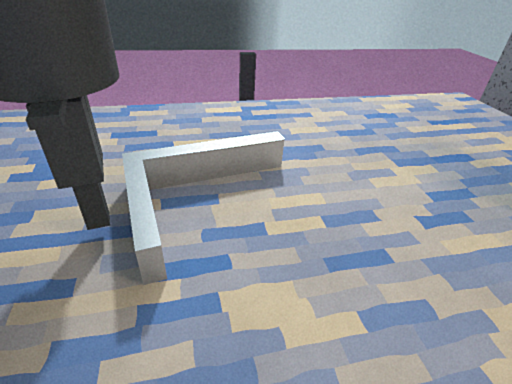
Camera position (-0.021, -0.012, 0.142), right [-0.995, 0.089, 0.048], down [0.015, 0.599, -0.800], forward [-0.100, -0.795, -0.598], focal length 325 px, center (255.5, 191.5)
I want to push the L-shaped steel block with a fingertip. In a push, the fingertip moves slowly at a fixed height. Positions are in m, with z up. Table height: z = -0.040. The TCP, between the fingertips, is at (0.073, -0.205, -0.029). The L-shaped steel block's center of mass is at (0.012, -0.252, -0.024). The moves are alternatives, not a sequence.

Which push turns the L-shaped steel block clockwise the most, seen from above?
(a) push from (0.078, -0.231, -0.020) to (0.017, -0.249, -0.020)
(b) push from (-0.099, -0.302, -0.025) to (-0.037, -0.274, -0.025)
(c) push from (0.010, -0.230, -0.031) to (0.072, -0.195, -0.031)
(c)

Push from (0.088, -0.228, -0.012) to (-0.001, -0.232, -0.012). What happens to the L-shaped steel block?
It slides, and turns counterclockwise by about 15° (seen from above).

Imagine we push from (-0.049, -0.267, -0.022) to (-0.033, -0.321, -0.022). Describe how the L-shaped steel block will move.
It slides, and turns counterclockwise by about 25° (seen from above).
